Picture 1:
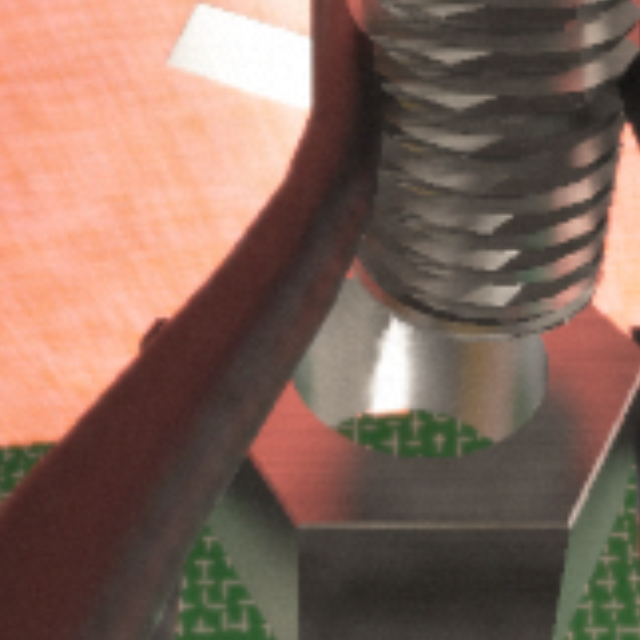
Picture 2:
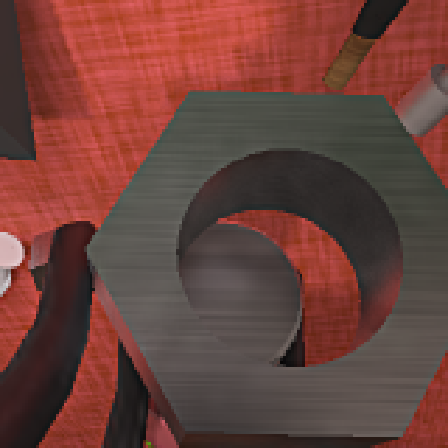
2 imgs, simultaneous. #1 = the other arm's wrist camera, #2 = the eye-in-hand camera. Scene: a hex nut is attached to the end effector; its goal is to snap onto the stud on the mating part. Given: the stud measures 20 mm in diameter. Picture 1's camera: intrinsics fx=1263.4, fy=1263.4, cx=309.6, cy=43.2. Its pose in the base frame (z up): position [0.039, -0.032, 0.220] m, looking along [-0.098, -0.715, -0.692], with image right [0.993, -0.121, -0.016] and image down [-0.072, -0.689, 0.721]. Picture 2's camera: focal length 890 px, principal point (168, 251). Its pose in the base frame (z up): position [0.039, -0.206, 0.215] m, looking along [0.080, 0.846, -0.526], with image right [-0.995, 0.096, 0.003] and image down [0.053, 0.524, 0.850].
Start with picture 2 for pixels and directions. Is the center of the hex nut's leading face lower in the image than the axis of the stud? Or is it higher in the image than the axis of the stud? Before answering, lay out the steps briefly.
Leading end at (266, 298), stud at (223, 295)
Gap along the axis ≈ 8.0 mm
Pushed straight on, it lands at (257, 314)
Its miss has a component of 18.6 px down in the image
Scale that way ≈ 8.31 px/mm
Offset = 18.6 / 8.31 = 2.2 mm
So: lower
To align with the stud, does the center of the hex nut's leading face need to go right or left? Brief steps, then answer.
Leading end at (266, 298), stud at (223, 295)
Gap along the axis ≈ 8.0 mm
Pushed straight on, it lands at (257, 314)
Its miss has a component of 34.4 px right
Scale that way ≈ 8.51 px/mm
Offset = 34.4 / 8.51 = 4.0 mm
So: left
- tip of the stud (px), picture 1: (473, 257)
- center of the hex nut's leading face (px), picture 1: (417, 354)
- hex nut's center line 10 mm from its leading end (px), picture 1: (411, 442)
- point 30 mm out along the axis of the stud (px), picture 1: (450, 517)
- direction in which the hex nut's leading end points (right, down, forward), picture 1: [0.00, -0.86, -0.52]
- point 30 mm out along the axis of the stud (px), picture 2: (250, 212)
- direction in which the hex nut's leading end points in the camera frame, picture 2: [-0.02, 0.29, 0.96]
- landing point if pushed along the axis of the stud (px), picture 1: (421, 276)
